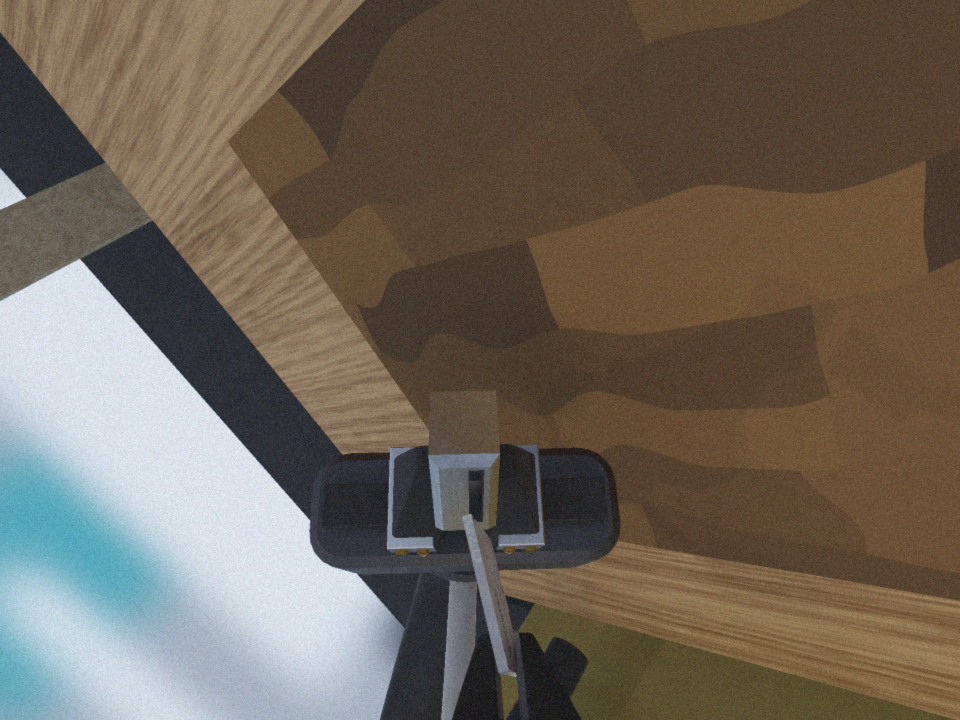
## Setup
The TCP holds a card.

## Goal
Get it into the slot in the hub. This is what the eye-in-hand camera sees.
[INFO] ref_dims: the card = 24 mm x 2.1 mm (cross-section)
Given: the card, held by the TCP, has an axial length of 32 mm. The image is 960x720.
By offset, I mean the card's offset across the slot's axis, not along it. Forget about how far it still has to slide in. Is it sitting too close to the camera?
Yes
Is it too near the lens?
Yes
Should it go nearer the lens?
No
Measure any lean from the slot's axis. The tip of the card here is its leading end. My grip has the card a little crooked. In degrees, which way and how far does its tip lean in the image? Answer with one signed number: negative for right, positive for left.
12°
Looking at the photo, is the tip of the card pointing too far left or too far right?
It's pointing too far left.
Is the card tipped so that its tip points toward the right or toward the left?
Its tip points toward the left.
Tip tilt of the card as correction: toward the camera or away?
As correction, the tip should be tilted 11° away from the camera.
